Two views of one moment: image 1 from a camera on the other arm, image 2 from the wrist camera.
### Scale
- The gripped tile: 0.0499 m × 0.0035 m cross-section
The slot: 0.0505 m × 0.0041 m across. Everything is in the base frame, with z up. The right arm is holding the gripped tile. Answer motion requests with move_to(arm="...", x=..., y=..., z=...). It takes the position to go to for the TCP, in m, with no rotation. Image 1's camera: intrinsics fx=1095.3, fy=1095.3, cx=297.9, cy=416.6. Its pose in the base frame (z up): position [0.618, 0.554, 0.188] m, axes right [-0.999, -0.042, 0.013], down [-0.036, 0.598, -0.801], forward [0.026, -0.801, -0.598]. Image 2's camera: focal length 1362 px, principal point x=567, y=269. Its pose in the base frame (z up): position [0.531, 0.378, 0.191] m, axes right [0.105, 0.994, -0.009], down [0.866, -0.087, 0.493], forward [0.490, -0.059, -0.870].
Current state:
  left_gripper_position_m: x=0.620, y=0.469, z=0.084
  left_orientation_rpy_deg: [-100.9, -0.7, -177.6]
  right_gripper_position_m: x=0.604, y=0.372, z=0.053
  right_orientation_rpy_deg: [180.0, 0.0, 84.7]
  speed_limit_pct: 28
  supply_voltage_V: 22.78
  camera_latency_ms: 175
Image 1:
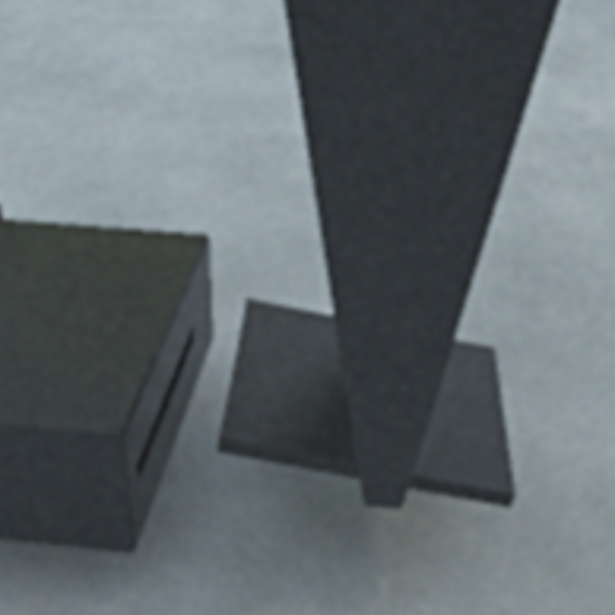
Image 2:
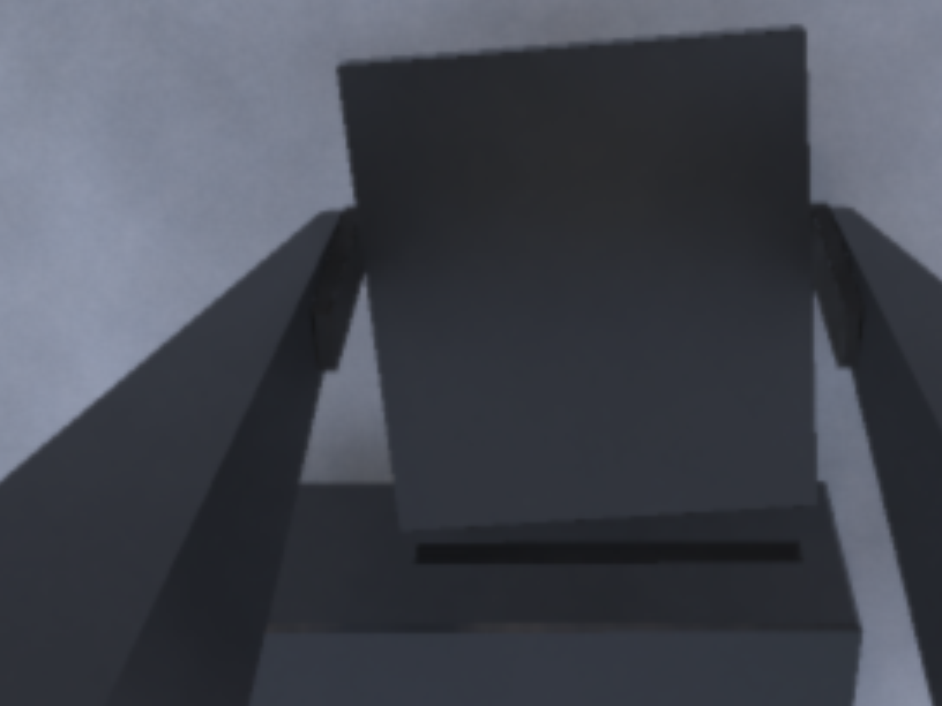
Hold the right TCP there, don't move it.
move_to(arm="right", x=0.604, y=0.372, z=0.053)
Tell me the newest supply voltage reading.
22.78 V
